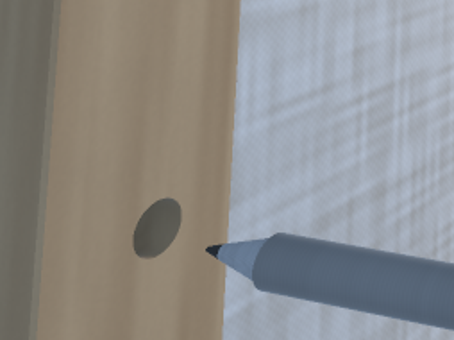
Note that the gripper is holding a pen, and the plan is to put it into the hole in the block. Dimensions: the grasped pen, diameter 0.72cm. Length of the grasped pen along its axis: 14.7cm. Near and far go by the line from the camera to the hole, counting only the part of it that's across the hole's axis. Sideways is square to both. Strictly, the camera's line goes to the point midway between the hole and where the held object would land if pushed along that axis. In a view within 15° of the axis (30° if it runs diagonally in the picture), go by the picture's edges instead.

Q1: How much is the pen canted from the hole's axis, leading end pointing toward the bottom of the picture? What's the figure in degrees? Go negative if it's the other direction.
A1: 0.0
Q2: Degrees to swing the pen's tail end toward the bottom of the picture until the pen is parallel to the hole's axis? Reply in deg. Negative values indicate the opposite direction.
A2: 0.0
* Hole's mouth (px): (157, 228)
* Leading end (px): (207, 249)
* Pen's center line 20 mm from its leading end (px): (319, 270)
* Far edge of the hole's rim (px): (177, 232)
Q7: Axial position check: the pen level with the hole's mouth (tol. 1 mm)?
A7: No
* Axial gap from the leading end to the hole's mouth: 10.2 mm
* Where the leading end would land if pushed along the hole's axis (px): (154, 238)
